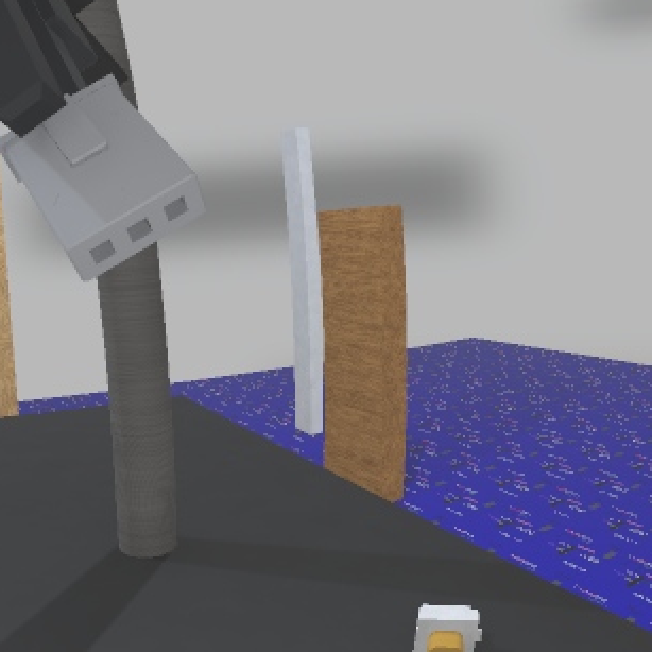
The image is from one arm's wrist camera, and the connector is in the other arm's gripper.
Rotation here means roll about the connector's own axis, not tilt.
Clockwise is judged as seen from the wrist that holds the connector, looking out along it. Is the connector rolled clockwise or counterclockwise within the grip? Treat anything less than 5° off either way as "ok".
counterclockwise

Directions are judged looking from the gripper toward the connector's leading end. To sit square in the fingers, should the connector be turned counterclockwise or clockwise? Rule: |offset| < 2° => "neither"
clockwise

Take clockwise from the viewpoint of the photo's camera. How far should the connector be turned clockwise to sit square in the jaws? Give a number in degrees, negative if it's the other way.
-16
